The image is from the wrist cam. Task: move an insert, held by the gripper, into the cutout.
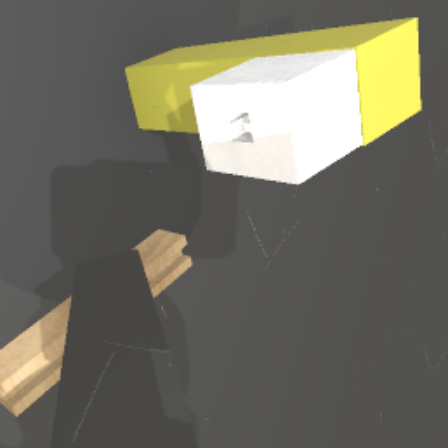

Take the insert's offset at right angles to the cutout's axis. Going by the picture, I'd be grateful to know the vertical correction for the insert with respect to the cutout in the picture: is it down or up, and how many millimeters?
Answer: Up, 23 mm

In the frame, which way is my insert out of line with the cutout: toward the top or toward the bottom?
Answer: bottom

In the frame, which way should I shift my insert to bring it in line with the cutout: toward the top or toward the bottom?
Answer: top

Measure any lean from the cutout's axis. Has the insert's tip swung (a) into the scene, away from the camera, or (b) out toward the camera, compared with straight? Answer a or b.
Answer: a

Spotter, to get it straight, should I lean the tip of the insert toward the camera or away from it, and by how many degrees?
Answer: Toward the camera, 5°

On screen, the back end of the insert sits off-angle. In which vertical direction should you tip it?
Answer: Up

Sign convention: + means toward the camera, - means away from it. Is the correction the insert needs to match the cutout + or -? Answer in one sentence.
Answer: The correction is -.

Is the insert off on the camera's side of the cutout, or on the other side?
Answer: the camera's side
